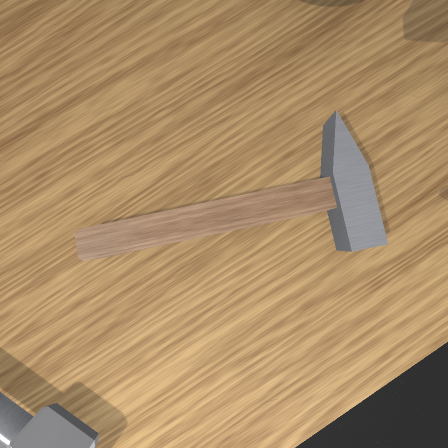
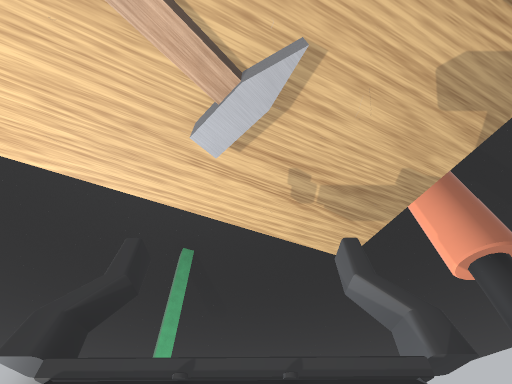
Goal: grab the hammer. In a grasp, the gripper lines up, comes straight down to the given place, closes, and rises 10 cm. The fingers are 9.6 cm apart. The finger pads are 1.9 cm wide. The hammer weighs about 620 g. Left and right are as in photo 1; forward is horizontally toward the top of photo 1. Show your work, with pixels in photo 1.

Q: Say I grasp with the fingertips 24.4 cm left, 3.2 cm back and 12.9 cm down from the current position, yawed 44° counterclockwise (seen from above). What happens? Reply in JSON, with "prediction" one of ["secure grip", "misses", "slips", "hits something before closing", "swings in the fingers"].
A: Open fingertips: (73, 188) and (91, 300)
Their height above the table: 1.0 cm
Way in: clear.
The fingers overlap it by 1.2 cm from their tips.
Width at the pads: 2.4 cm
Once gripped, the pads press on it head-on.
Weight: about 620 g
Center of mass: (332, 197), 20.7 cm horizontally from the middle of where it's gripped
That's more twist than the pads can resist.
Answer: {"prediction": "swings in the fingers"}
